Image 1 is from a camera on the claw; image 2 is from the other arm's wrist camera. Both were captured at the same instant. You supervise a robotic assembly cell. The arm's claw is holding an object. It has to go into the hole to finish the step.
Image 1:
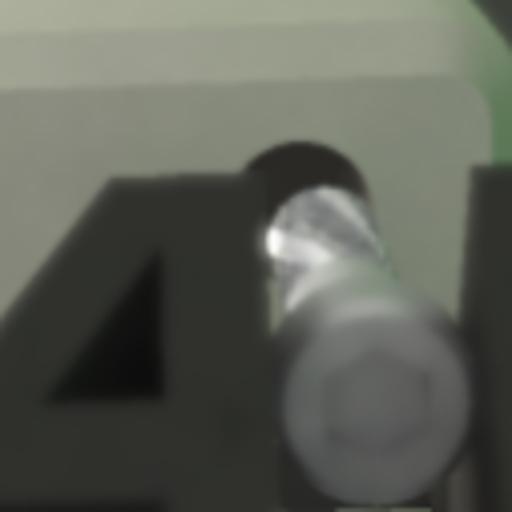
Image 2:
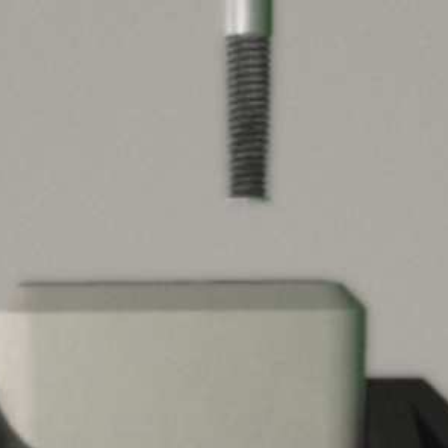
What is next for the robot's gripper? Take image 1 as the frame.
It's lined up and straight, so push it straight in.
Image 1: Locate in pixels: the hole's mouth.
(300,213)
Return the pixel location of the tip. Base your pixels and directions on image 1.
(323,240)
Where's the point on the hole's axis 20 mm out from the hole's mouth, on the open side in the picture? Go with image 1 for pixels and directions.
(334,324)
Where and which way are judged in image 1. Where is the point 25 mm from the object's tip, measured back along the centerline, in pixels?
(374,400)
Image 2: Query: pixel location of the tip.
(248,201)
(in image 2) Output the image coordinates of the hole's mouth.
(241,281)
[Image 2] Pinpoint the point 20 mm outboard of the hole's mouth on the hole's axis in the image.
(242,26)
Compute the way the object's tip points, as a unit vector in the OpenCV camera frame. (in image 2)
[0.01, 0.99, 0.14]
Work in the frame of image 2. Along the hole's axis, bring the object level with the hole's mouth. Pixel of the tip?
(247,281)
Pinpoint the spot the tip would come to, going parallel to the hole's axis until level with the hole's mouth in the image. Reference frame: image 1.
(313,208)
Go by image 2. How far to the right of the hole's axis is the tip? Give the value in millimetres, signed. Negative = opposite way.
+0.5
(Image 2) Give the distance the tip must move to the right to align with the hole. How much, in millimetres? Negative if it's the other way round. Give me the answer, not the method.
-0.5
